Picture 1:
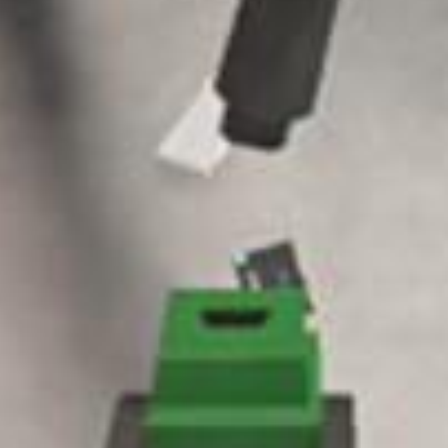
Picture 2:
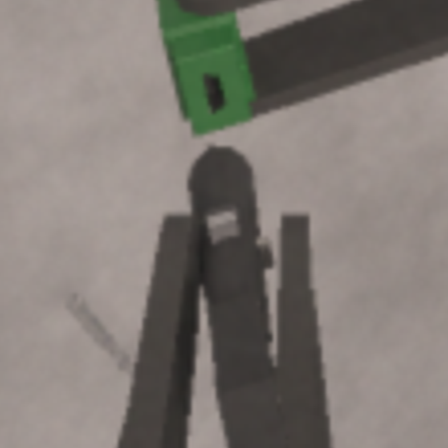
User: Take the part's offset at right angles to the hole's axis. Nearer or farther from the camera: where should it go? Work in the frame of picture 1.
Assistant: nearer

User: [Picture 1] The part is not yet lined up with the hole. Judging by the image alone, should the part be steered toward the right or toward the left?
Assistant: Toward the left

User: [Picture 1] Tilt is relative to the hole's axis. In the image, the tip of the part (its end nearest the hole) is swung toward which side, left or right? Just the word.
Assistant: left
